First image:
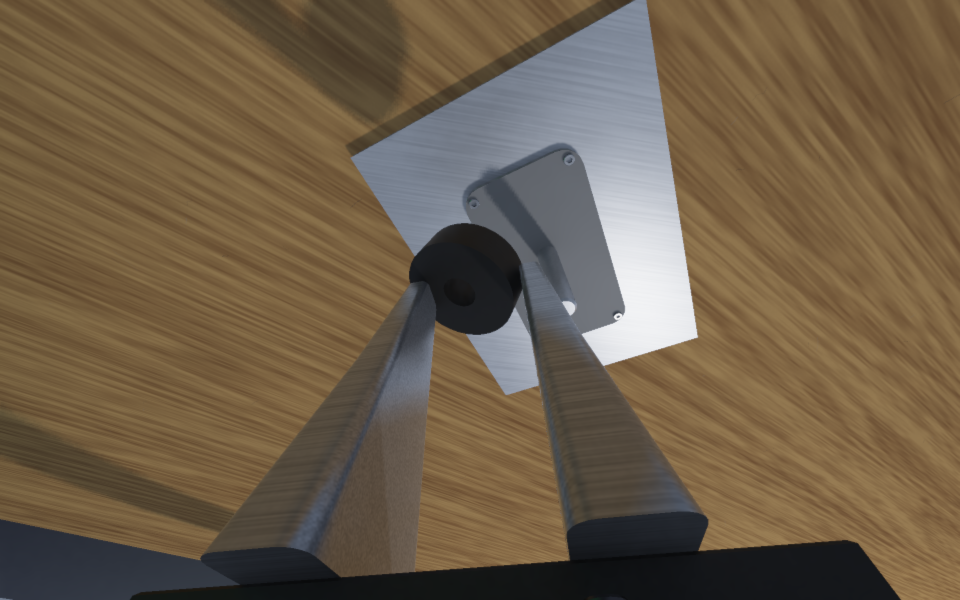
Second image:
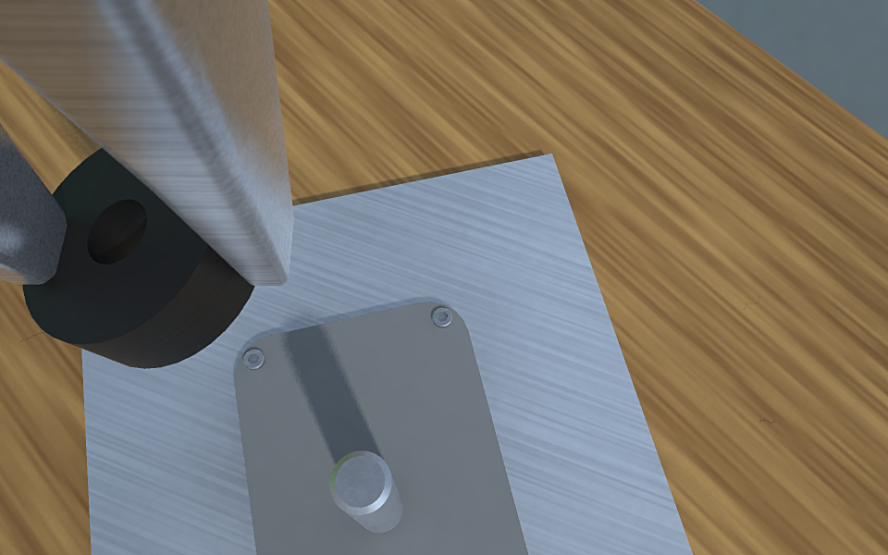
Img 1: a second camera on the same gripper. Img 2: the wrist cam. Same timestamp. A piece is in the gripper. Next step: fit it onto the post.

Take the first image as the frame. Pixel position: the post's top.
[565, 309]

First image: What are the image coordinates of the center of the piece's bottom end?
[473, 270]

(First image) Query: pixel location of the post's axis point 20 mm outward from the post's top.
[575, 342]

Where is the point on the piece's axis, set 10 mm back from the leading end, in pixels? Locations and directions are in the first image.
[462, 287]

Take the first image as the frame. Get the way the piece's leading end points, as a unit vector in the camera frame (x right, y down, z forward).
[0.34, -0.59, 0.73]

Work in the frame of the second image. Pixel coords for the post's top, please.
[360, 481]

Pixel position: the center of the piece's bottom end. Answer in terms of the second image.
[173, 265]

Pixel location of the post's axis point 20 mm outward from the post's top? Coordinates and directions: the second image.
[346, 462]

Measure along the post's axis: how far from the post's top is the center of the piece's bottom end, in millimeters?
12.4 mm

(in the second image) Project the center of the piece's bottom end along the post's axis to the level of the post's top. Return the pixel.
[196, 293]

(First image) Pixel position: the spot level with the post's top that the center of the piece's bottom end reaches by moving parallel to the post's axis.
[474, 253]

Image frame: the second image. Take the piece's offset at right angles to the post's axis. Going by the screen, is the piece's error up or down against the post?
The error is up on the screen.

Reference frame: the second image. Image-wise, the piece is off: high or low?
High

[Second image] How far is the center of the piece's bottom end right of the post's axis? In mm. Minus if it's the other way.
-30.6

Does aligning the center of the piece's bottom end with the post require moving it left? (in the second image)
No

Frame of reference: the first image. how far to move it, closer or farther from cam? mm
farther, 32.8 mm

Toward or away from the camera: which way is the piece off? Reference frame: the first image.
Toward the camera

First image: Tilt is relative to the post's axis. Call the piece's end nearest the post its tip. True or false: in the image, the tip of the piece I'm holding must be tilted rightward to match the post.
False

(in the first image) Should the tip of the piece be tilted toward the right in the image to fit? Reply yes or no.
no

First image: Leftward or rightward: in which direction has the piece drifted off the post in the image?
Leftward

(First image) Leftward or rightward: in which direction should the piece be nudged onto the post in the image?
Rightward
